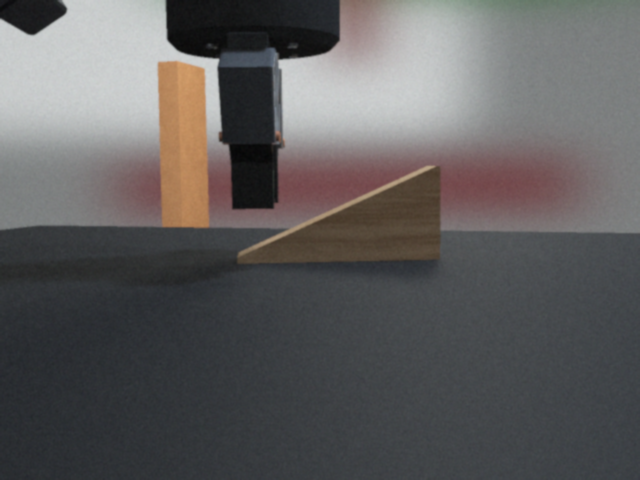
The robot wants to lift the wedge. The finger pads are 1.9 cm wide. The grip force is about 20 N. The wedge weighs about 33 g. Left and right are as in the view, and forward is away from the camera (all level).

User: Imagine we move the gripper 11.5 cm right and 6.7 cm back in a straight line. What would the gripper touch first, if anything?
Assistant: The wedge
